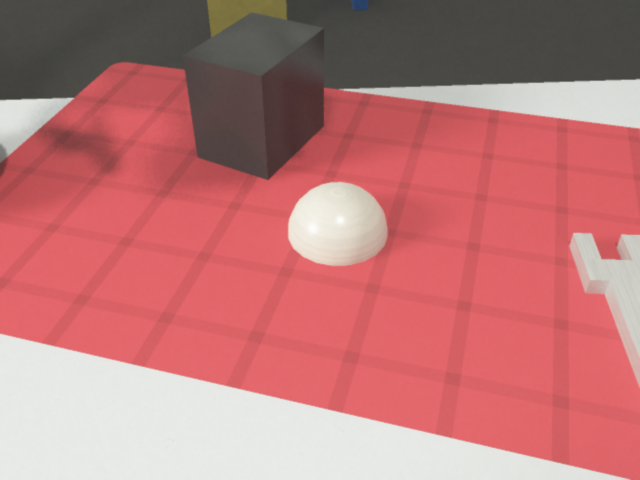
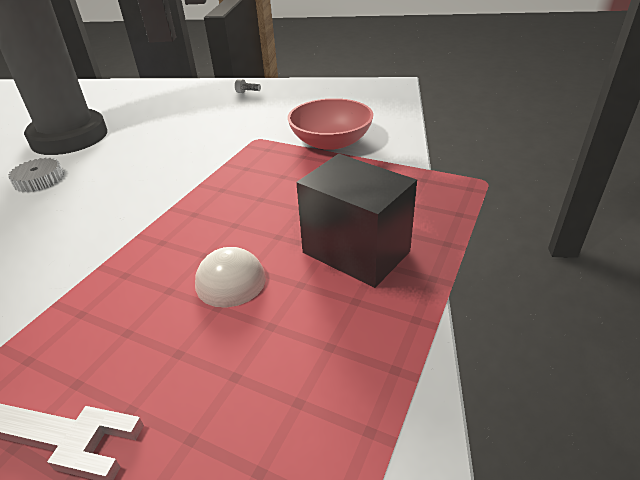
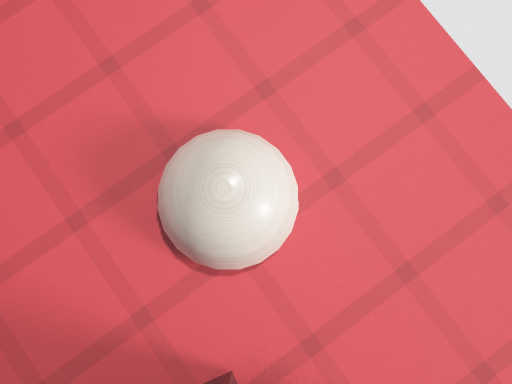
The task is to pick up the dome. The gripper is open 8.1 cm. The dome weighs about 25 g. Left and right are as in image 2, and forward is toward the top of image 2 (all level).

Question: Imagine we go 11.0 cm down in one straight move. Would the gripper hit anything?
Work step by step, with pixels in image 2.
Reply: Path of the gripper's tip: [181, 19] to [213, 170]
Height above the table: 17.7 cm to 6.7 cm
Nothing is in the way.
Answer: No
